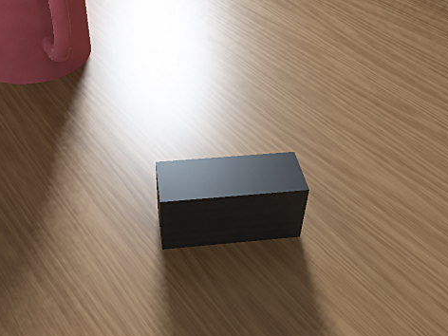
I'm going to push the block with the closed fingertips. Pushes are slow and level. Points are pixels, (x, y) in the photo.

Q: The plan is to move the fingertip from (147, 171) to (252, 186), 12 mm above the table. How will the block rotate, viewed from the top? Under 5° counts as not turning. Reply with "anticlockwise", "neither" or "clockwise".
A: clockwise
